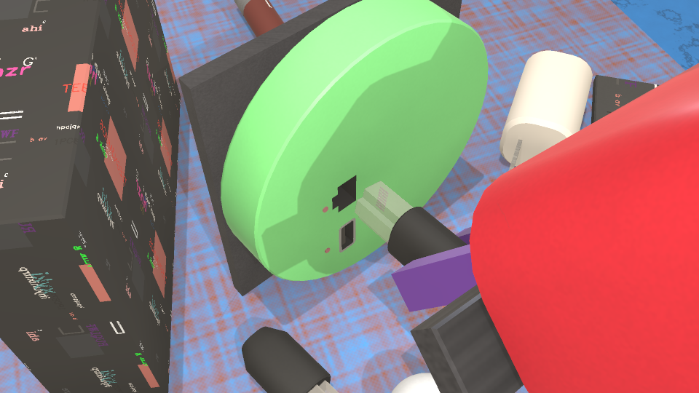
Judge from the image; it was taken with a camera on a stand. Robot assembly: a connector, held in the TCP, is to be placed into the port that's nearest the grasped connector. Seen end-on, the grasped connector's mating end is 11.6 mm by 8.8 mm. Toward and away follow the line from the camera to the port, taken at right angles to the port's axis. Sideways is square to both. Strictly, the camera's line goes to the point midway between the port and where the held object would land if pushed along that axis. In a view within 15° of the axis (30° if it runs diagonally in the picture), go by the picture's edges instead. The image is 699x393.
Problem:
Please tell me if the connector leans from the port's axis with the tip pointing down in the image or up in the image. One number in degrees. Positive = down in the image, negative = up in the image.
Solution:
1

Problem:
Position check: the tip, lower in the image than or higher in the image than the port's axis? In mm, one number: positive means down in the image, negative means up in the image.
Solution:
-3.3

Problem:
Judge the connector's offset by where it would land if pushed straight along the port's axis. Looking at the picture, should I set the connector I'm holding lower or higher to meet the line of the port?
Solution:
lower

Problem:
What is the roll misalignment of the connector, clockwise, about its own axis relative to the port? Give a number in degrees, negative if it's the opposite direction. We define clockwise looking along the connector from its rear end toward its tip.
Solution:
13

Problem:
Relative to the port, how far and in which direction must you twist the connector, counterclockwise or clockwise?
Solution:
Twist it 13° counterclockwise.

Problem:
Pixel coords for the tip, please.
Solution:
(368, 198)

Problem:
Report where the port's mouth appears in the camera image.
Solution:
(347, 194)

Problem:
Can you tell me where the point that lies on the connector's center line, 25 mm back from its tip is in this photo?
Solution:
(429, 250)

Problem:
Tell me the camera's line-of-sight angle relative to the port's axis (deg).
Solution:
62 degrees

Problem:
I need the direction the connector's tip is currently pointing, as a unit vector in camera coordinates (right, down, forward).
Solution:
[-0.66, -0.57, 0.49]

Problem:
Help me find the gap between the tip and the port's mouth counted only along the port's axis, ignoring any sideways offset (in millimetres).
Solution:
6.8 mm

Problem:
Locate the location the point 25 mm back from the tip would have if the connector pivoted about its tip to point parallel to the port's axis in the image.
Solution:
(429, 252)

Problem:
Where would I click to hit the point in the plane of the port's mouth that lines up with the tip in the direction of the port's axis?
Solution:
(353, 185)

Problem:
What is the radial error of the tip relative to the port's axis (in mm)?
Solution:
3.3 mm
